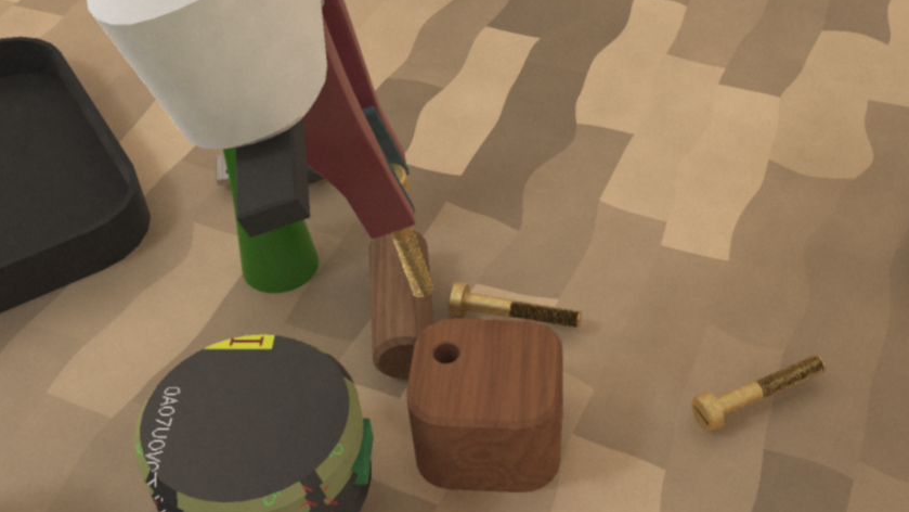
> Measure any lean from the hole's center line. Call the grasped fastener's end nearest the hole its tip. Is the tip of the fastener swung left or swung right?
It's swung right.
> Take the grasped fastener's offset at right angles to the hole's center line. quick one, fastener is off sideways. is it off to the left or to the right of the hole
to the left
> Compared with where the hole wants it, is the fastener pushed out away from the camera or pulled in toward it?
Pushed out
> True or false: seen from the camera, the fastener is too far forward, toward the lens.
False
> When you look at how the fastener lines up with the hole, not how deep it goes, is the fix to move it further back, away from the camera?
No
